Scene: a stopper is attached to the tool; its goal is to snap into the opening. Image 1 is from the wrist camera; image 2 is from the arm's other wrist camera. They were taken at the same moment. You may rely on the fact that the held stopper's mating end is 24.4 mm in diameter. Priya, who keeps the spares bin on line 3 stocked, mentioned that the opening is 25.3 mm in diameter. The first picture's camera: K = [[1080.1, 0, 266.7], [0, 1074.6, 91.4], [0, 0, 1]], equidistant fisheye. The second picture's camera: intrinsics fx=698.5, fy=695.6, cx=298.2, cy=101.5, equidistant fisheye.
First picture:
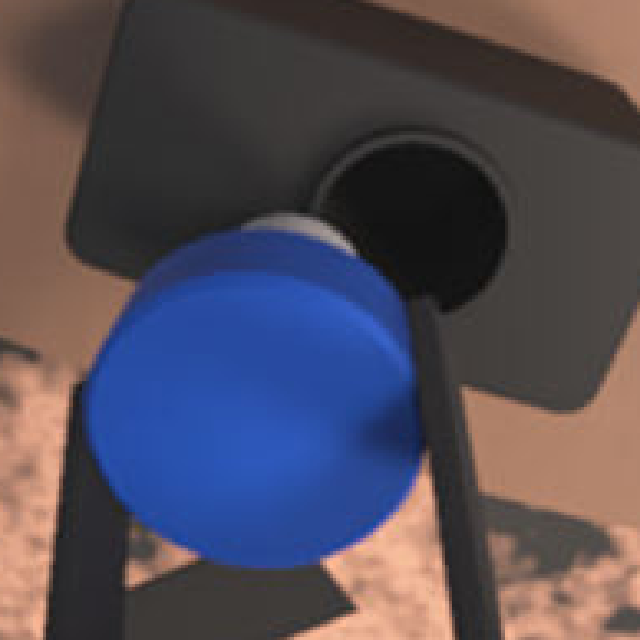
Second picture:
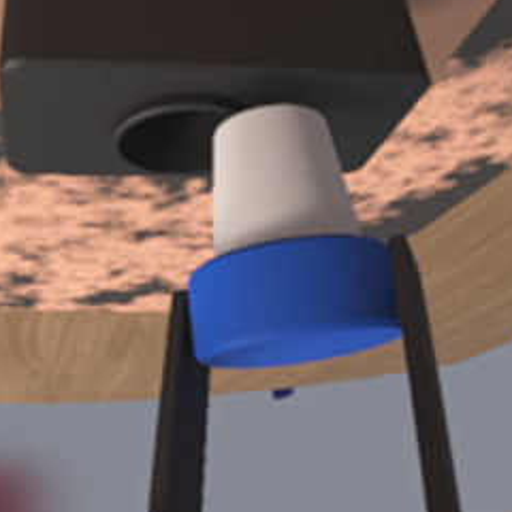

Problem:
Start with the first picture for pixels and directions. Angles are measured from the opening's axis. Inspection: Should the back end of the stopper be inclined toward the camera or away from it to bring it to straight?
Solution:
The back end should be inclined 2° away from the camera.
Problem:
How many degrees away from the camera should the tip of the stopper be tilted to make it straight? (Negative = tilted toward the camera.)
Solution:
-2°
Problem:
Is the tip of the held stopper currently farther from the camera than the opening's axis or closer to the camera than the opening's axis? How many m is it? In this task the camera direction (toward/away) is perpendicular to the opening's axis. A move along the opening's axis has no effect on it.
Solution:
0.0080 m farther
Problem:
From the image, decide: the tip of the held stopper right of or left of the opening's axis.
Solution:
Left
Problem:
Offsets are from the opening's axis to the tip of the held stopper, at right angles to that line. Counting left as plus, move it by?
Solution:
-15.4 mm
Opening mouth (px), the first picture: [412, 234]
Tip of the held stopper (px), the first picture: [287, 286]
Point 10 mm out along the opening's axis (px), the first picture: [413, 263]
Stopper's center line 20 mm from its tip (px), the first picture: [271, 352]
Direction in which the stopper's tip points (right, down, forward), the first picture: [0.11, -0.21, 0.97]
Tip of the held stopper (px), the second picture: [270, 132]
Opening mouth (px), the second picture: [184, 144]
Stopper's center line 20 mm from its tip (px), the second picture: [286, 238]
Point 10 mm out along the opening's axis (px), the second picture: [189, 192]
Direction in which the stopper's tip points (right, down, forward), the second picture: [-0.15, -0.87, 0.47]
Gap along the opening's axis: 0.0035 m
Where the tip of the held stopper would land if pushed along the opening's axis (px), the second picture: [267, 115]
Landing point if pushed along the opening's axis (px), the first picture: [290, 276]
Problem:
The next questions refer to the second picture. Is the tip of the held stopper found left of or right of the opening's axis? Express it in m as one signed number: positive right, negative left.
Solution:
0.0159
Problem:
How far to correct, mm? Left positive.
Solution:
15.9 mm
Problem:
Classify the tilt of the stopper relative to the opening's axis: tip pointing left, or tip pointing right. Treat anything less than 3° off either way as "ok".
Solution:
ok
